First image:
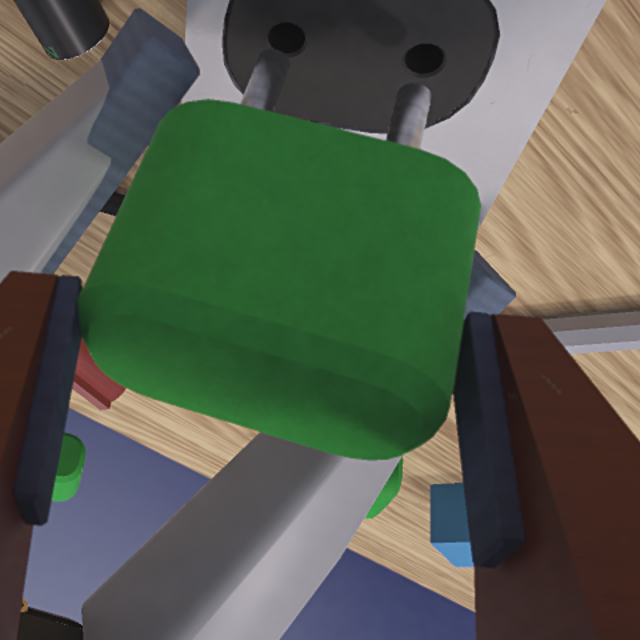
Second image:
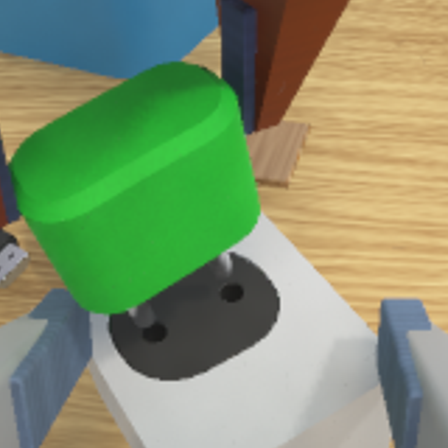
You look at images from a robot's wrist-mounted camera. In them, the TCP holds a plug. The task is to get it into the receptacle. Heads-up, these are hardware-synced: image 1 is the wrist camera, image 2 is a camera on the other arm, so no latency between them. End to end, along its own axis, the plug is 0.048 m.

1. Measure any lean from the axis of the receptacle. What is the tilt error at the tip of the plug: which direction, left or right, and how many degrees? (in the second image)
Right, 7°
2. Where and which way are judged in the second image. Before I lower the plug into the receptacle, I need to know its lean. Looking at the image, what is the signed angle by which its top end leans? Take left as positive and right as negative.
7°
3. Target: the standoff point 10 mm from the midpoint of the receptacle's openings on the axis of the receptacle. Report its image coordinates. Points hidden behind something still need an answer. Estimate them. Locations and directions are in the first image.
x=350, y=100
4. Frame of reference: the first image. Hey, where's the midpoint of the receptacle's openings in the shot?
x=354, y=50
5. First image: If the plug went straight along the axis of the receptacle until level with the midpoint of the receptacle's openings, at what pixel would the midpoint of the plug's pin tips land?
x=346, y=47
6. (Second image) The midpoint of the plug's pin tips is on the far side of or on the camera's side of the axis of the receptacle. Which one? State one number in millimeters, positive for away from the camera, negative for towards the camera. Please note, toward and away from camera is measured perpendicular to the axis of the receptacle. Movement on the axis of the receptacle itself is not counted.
-0.1
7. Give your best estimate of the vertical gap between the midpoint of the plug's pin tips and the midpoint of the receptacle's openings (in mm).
5.9 mm
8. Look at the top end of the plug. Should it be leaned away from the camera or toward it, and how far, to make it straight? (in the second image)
Away from the camera, 4 degrees
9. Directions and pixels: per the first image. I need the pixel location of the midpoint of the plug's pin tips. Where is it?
x=344, y=76
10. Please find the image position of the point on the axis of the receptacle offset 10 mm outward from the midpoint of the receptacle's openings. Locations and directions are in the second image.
x=187, y=281
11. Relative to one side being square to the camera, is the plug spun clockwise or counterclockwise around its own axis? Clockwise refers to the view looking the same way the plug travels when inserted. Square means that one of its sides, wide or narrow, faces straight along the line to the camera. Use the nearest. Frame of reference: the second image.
counterclockwise
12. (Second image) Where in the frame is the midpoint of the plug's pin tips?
x=184, y=295
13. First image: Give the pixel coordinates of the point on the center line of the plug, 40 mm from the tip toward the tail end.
x=268, y=324
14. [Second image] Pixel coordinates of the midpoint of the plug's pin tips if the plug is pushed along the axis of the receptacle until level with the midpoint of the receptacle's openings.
x=188, y=313
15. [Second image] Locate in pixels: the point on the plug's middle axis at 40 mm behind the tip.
x=129, y=162
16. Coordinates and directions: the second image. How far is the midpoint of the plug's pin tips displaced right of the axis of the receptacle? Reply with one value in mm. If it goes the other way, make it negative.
-1.2
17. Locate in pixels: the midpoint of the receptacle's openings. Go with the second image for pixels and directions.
x=193, y=311
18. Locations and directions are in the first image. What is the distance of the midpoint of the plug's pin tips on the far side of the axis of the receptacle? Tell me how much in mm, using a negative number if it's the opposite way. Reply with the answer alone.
-0.5
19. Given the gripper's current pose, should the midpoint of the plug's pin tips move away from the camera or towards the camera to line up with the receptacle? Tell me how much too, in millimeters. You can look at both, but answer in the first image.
away, 0.5 mm
